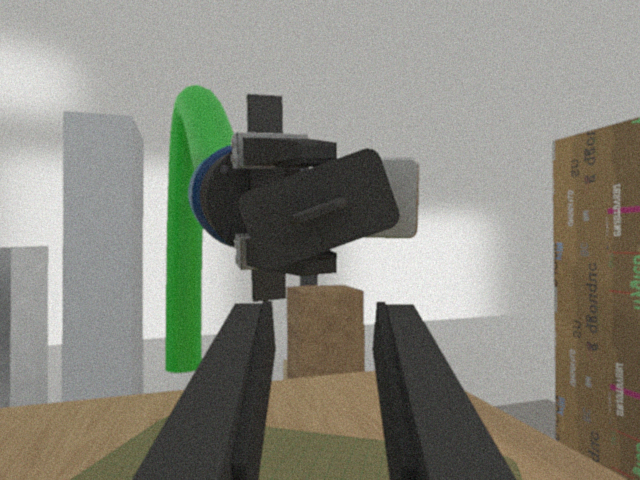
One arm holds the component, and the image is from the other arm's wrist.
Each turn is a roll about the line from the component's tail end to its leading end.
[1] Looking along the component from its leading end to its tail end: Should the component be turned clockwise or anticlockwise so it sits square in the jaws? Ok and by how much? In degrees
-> clockwise, 19 degrees
